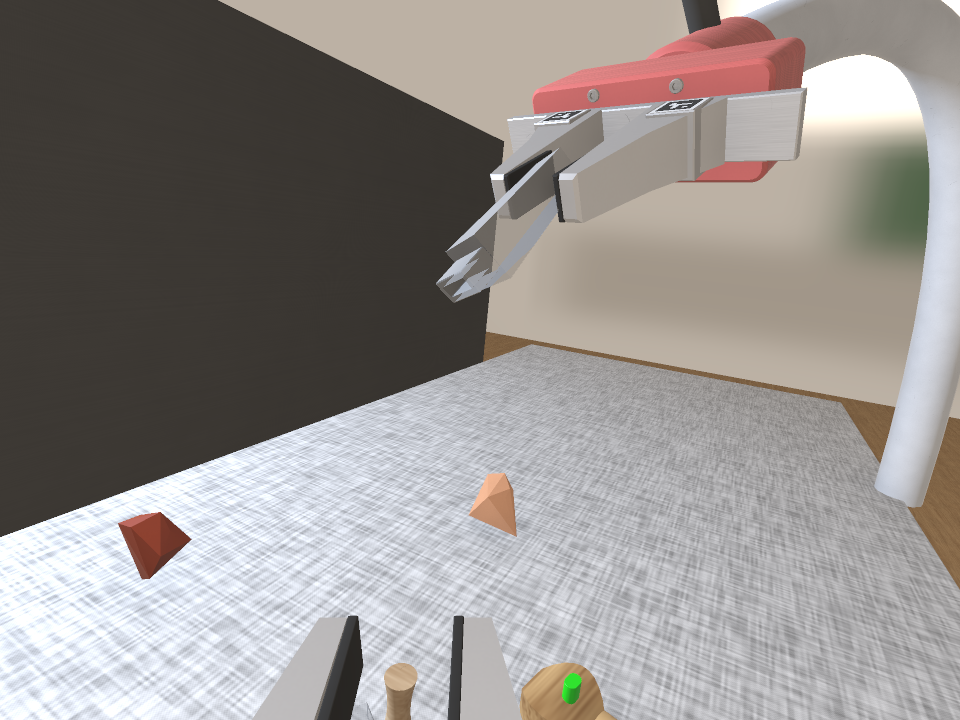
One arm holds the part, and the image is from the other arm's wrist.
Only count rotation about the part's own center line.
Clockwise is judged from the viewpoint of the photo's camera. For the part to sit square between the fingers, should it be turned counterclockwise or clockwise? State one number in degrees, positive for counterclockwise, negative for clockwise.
-26.5
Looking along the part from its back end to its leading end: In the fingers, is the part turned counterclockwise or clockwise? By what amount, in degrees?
clockwise, 26.5°
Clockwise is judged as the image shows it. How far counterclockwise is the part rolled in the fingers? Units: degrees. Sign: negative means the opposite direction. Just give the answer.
26.5
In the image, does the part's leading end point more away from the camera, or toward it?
toward
